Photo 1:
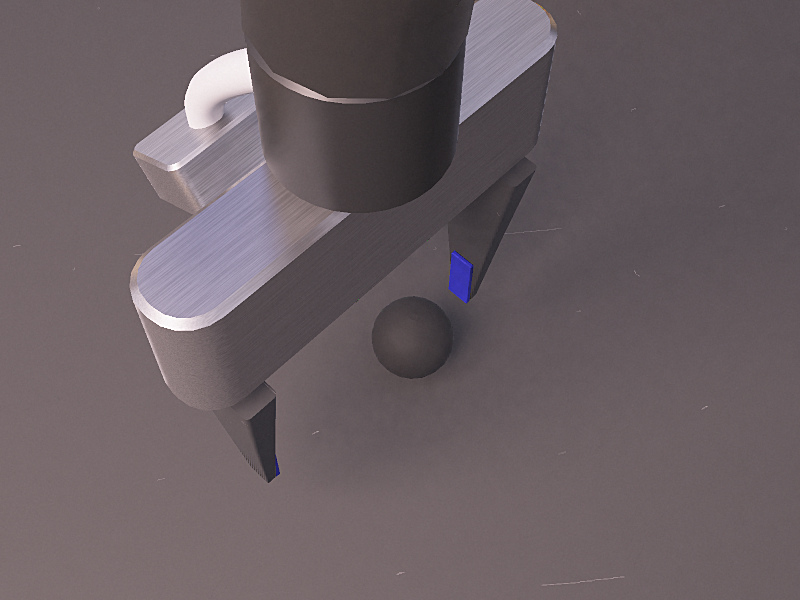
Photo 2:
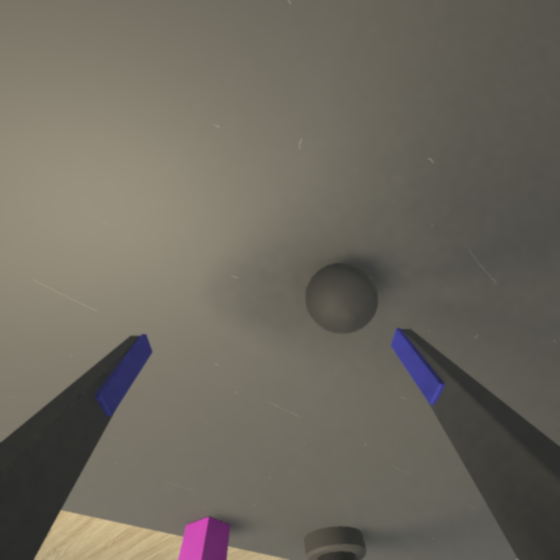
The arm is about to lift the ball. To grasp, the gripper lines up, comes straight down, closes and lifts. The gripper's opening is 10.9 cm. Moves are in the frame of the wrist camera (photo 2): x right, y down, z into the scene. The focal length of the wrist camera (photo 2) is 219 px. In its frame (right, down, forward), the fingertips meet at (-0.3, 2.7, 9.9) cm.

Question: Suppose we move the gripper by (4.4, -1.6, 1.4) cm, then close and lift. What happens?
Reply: It's held firmly, and lifts cleanly.

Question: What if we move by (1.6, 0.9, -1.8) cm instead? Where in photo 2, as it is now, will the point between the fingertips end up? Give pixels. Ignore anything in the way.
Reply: (316, 378)

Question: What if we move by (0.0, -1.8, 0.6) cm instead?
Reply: (274, 299)
